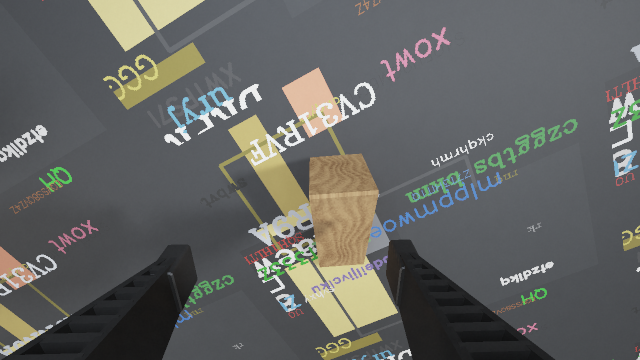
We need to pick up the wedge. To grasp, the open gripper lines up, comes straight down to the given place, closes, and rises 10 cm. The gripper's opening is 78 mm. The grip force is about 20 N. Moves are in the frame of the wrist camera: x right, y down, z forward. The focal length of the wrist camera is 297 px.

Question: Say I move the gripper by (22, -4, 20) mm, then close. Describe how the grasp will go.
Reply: The fingers miss it, and close on air.

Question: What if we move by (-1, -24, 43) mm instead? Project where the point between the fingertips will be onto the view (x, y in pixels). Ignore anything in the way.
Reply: (297, 196)

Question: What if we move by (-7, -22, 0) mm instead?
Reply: (274, 205)
